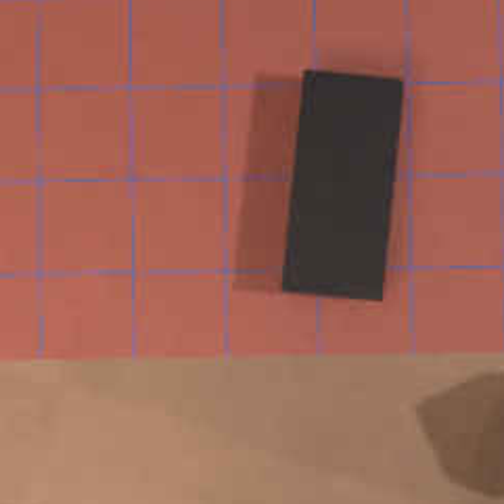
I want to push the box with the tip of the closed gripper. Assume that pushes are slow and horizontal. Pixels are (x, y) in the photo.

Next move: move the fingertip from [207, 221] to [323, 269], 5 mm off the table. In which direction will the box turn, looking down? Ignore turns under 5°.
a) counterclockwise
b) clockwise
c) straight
a
